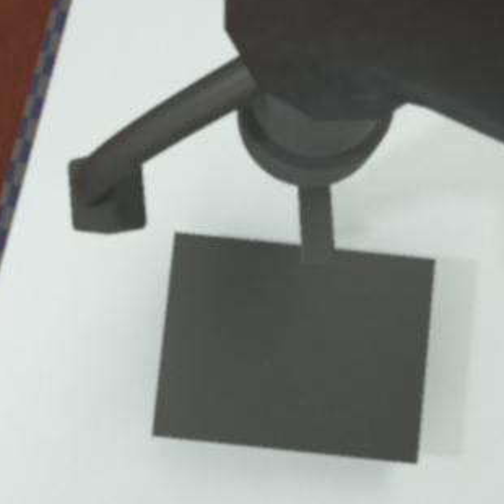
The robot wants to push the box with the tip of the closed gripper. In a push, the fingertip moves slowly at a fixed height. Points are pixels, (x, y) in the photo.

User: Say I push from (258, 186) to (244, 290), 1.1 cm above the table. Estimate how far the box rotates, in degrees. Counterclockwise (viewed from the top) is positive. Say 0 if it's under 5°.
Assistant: 16
